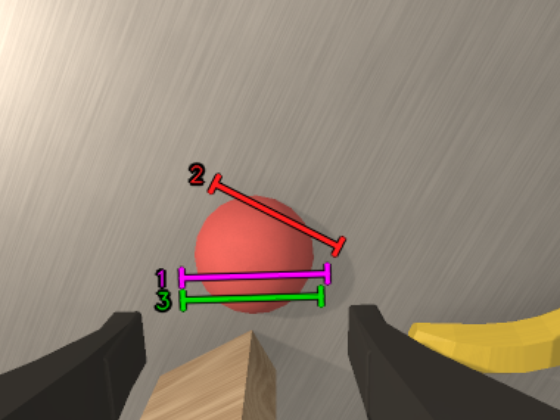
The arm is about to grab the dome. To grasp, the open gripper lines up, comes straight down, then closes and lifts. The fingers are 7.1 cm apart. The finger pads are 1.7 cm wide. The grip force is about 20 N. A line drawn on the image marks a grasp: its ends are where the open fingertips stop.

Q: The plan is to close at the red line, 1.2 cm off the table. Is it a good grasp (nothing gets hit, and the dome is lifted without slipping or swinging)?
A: No.
